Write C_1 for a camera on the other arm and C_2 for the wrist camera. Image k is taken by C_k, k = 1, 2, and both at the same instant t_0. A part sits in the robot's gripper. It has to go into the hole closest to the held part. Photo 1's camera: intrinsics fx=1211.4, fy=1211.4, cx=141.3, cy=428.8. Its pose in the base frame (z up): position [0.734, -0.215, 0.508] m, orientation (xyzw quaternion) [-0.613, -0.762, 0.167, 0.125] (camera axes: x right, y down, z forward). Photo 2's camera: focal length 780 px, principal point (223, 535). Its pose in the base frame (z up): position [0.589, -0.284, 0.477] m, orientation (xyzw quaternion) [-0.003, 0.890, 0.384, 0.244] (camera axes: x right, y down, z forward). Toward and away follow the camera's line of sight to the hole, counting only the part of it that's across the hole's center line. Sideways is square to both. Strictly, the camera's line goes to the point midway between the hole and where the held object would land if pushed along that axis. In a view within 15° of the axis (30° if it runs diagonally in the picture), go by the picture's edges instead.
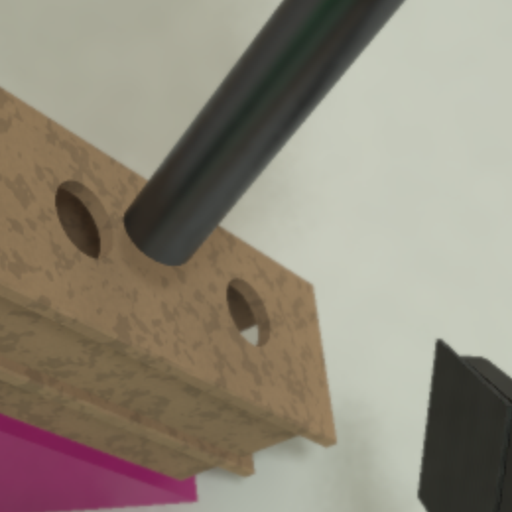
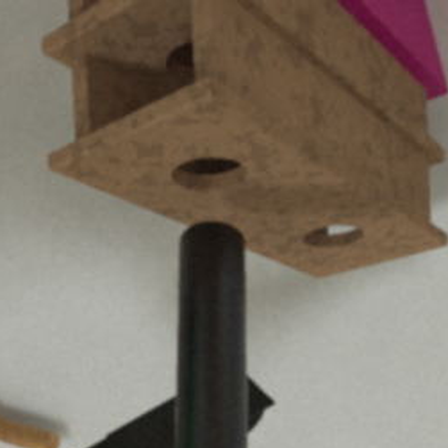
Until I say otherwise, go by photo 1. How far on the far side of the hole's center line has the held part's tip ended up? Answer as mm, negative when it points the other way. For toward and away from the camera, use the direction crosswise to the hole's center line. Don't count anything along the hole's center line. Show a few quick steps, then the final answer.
Photo 1: tip at (158, 234), hole at (85, 219)
Photo 2: tip at (212, 244), hole at (209, 174)
Let g be the gap along the axis, d the offset away from photo 1's camera, and s the offset downward in photo 1
s ≈ 6.2 mm
In photo 1 it looks 7.2 mm out along the axis: 0.84 g + 0.55 d - 0.01 s = 7.2
In photo 2 it looks 0.0 mm across the axis (right is positive): 0.98 d - 0.21 s = 0.0
Solving: g = 7.8 mm, d = 1.3 mm
So: +1.3

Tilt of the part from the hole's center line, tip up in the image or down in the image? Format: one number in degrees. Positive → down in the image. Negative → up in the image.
+19

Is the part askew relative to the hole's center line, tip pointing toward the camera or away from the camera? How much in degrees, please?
7° away
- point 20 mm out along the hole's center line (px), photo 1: (206, 150)
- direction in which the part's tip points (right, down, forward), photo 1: [-0.50, 0.54, 0.68]
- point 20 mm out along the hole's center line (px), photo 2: (215, 313)
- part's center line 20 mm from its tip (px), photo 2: (211, 358)
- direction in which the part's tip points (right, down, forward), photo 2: [0.00, -0.95, 0.32]
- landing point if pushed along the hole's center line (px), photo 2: (209, 192)
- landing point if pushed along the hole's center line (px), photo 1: (112, 259)

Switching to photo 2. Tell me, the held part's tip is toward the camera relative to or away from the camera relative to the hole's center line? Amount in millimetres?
6.3 mm away

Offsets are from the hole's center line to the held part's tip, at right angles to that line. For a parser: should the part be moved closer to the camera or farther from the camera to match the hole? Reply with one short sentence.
It should be moved closer to the camera.
